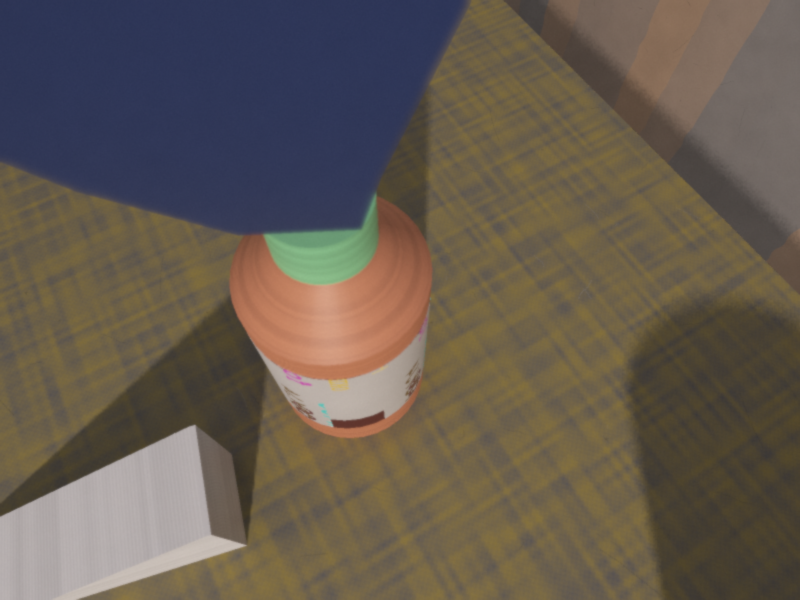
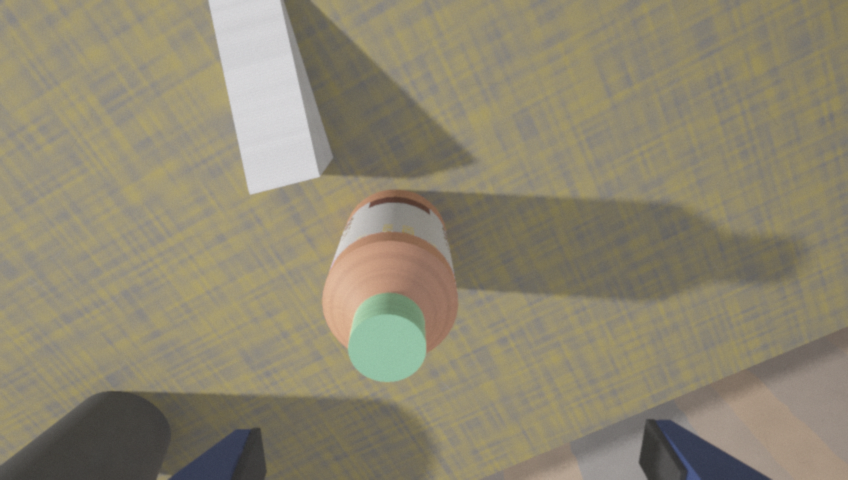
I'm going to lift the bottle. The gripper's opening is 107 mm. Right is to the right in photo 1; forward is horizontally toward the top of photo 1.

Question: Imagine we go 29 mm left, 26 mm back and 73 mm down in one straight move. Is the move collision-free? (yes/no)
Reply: yes
